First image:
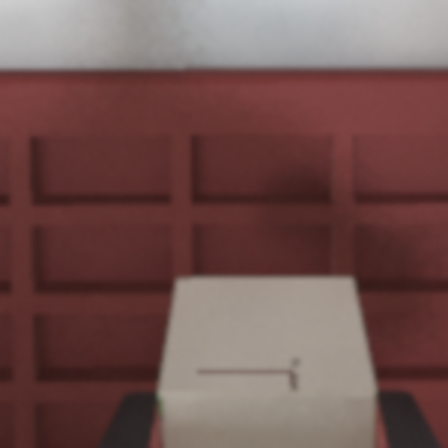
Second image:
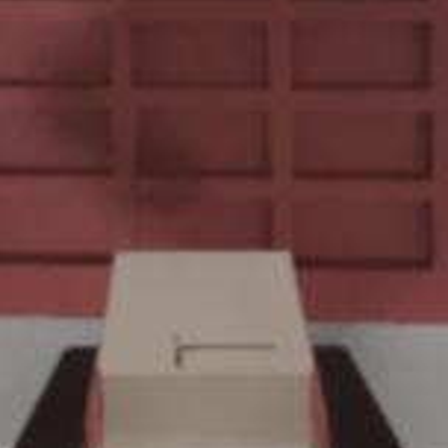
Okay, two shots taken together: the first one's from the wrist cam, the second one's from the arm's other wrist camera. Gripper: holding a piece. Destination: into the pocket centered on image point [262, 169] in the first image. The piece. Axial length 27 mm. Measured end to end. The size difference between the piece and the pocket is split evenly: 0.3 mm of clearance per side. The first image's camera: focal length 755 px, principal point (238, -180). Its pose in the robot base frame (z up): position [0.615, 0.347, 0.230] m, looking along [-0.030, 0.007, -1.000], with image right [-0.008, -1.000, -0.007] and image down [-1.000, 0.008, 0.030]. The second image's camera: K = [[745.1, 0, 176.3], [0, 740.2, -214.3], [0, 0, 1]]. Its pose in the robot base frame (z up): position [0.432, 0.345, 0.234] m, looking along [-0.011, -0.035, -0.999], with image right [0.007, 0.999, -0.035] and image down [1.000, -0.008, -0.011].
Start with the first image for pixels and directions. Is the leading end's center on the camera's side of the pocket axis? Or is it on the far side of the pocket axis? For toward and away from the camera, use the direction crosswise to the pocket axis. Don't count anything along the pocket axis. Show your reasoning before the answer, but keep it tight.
The first image: leading end at (265, 318), pocket at (262, 169)
The second image: leading end at (203, 291), pocket at (202, 233)
Let g be the gap along the axis, d the offset away from the first image's camera, and s the offset to the right in the first image
s ≈ -0.7 mm
In the first image it looks 24.0 mm out along the axis: 0.45 g + 0.89 d = 24.0
In the second image it looks 9.0 mm out along the axis: 0.51 g - 0.86 d + 0.04 s = 9.0
Solving: g = 34.1 mm, d = 9.7 mm
So: Far side

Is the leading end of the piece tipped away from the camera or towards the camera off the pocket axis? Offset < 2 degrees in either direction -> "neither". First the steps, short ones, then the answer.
If it were straight, the piece would be seen about 35° from end-on
It's seen about 34° from end-on
Its rear end leans 35 - 34 = 1° towards the camera, so its leading end points away from the camera
So: neither

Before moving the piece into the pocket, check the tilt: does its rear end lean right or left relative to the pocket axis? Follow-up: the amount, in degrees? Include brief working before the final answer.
Leading end at (265, 318)
20 mm back along its center line: (267, 406)
If it were straight, that would be at (269, 408)
The difference has a component of 1.7 px left
At about 6.59 px/mm, that's 1.7 / 6.59 = 0.3 mm
Its rear end leans asin(0.3 / 20) = 1° that way, so its leading end points right
So: Left, 1 degree

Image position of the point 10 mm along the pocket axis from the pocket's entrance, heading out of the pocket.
(263, 193)

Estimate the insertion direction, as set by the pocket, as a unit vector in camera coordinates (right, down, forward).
[0.01, -0.03, 1.00]

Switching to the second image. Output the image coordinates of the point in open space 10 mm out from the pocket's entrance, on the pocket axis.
(202, 260)

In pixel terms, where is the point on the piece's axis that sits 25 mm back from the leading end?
(206, 408)

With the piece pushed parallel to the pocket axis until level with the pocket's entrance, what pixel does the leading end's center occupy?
(203, 190)

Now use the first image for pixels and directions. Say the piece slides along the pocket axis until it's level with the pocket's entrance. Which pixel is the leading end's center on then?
(261, 212)

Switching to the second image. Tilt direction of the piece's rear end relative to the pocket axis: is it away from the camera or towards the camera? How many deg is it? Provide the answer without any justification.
Away, 1 degree
